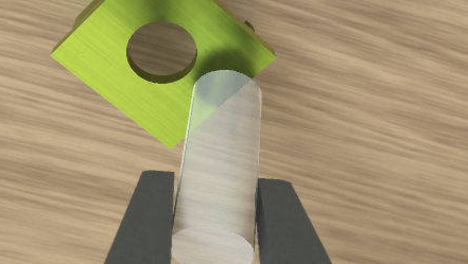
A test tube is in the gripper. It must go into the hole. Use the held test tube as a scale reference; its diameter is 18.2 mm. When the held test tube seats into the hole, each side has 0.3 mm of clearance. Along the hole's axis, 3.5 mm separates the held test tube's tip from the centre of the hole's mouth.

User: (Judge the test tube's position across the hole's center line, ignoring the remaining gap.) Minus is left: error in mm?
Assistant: 17 mm

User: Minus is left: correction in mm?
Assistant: -17 mm

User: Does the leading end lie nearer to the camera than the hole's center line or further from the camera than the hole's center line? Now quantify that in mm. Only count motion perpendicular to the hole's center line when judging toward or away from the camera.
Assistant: Further, 11 mm

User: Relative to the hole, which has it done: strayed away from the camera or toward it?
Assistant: away

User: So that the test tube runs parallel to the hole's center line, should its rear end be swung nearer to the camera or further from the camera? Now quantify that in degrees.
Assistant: Nearer, 14°
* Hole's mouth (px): [161, 53]
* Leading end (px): [227, 92]
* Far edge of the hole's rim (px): [163, 83]
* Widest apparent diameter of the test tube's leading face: 62 px
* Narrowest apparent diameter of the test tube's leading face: 43 px
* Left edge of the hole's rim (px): [126, 54]
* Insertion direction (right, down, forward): [0.01, -0.40, 0.92]
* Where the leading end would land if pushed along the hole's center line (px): [226, 85]
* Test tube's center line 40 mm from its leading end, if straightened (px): [239, 195]
